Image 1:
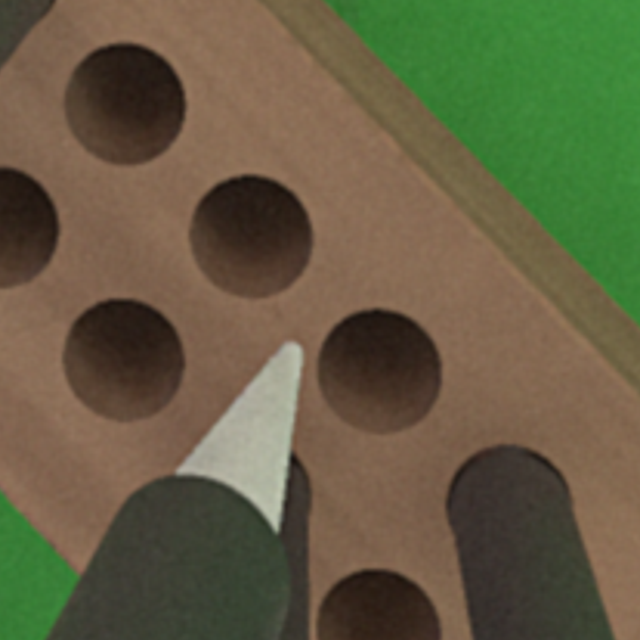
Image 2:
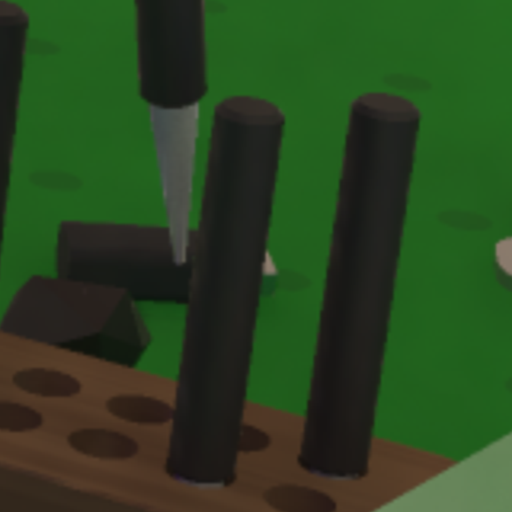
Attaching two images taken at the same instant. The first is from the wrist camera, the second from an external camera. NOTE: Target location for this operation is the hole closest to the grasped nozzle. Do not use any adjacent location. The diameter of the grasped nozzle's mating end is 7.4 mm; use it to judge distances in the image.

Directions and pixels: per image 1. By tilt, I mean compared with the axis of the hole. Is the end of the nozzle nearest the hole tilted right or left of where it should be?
right
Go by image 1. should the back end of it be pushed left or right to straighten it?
right
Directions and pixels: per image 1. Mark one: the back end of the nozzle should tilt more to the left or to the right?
right
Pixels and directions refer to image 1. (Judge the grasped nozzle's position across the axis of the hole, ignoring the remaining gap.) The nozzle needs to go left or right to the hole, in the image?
Left
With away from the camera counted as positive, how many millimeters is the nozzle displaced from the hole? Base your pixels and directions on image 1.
-1 mm
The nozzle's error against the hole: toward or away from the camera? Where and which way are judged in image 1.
Toward
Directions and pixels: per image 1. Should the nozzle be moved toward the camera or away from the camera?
away from the camera
